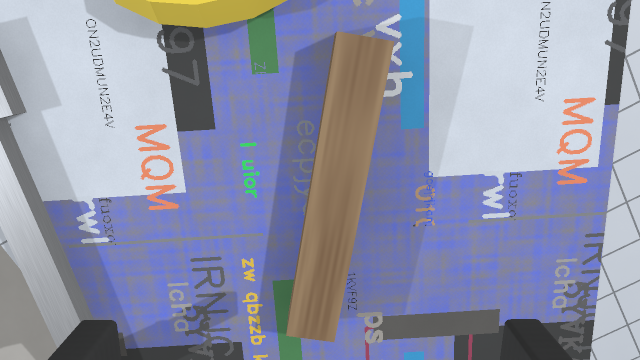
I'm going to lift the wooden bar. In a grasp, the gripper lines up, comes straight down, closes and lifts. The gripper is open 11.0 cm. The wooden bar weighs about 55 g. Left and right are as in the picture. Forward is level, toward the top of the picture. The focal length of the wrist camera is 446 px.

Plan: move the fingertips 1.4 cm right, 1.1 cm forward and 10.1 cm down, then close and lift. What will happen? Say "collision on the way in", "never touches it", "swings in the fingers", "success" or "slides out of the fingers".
success

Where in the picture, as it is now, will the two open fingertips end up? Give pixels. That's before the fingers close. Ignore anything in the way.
(230, 198) and (450, 198)

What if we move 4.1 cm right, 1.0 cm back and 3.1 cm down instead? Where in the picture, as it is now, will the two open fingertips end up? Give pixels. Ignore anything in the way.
(272, 312) and (575, 311)

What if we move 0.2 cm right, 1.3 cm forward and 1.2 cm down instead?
(137, 279) and (495, 278)

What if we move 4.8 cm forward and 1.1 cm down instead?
(116, 169) and (503, 170)
